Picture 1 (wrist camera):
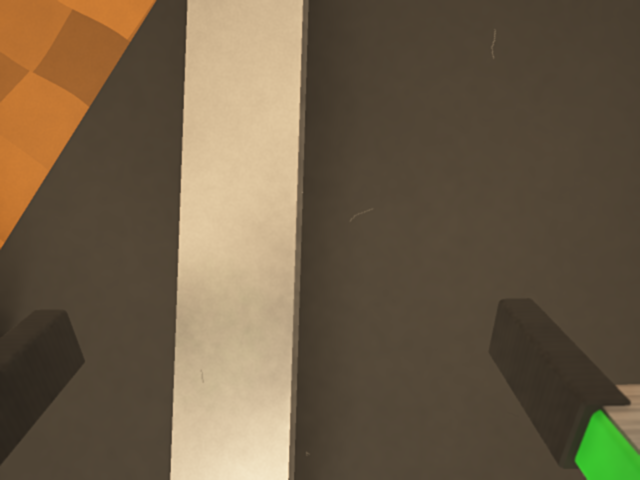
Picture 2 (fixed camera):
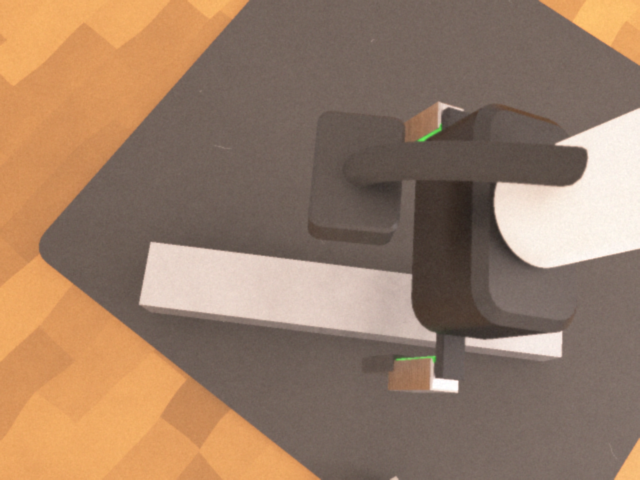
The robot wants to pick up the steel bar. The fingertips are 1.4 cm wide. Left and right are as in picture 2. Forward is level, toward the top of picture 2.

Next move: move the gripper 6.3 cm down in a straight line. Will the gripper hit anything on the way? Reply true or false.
true
